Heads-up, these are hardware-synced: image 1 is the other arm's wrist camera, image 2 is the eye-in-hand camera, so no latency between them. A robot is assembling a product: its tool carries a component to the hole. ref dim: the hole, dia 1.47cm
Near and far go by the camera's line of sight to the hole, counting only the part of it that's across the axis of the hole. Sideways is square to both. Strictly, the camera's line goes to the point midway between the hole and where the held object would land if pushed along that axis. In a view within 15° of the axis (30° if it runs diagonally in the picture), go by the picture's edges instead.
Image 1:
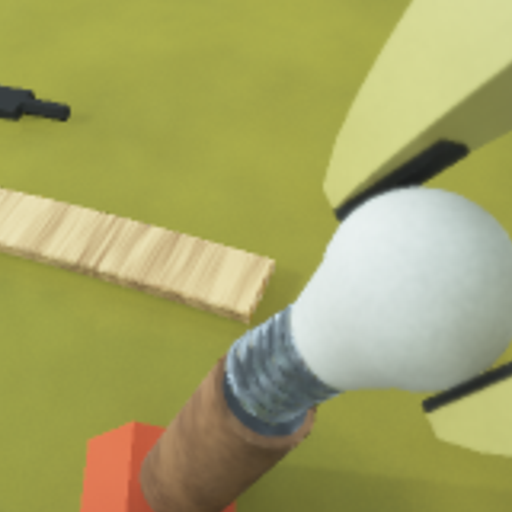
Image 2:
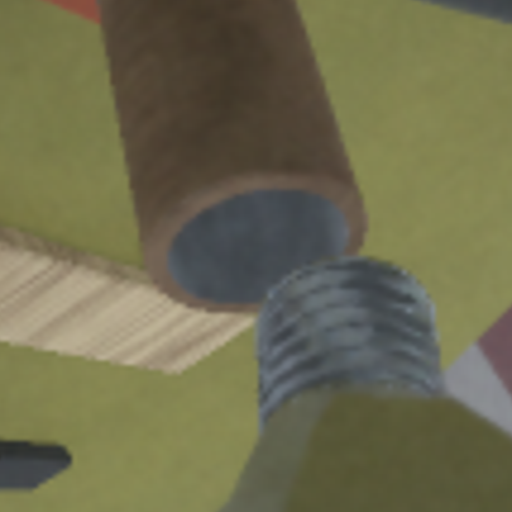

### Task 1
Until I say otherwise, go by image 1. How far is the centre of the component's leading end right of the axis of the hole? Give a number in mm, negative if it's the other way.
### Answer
-2.0
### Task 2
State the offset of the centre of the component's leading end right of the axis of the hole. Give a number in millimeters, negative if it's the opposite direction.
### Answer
-2.0
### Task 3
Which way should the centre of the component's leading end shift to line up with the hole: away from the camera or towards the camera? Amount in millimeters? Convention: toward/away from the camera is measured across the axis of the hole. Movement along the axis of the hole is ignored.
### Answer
Away, 4.9 mm
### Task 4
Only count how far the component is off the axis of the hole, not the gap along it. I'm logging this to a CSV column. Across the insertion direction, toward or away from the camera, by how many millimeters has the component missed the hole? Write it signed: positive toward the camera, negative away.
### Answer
4.9
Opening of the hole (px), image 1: (266, 394)
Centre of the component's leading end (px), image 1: (261, 380)
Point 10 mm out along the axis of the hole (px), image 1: (296, 362)
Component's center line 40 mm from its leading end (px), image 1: (493, 250)
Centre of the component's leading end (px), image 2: (344, 316)
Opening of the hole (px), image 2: (258, 249)
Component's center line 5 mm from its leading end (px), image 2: (348, 361)
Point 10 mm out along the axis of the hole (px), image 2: (284, 349)
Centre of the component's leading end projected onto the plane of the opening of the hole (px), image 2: (322, 243)
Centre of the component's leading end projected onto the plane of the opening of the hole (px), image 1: (239, 404)
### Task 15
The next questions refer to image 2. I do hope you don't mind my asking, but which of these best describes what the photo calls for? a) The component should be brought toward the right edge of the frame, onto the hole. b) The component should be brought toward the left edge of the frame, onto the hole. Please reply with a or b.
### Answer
b
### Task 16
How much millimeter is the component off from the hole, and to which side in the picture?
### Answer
5.1 mm to the right
